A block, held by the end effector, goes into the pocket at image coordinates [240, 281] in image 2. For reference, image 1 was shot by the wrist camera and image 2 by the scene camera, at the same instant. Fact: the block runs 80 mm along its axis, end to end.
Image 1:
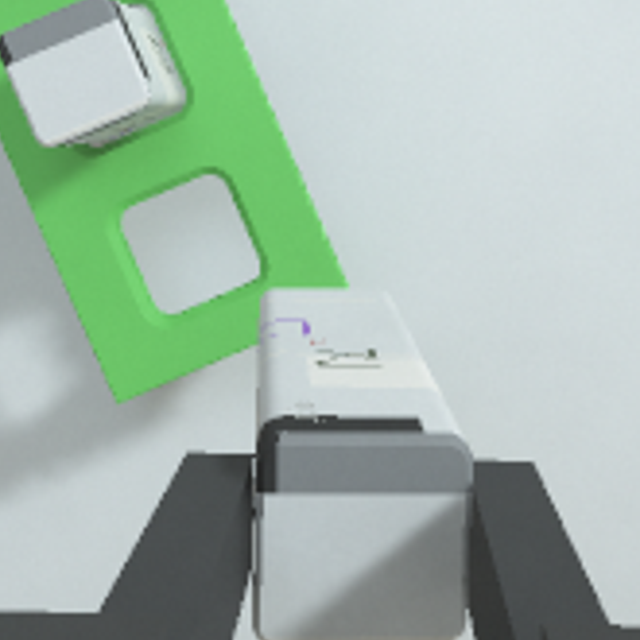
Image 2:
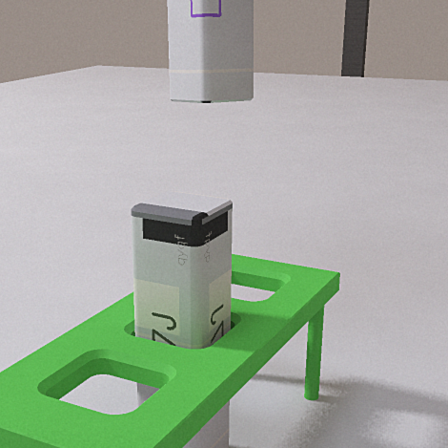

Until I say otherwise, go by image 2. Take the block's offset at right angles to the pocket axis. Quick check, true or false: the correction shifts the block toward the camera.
True
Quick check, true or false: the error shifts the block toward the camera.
False
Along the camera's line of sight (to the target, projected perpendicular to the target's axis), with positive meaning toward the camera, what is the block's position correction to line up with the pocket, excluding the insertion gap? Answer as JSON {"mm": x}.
{"mm": 29.1}
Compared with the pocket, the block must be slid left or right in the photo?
Right
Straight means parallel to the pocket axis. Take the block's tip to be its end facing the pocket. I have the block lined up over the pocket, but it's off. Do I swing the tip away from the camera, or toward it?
Away from the camera.
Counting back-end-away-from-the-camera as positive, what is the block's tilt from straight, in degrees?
5 degrees
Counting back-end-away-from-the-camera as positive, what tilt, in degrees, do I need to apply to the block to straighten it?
-5 degrees
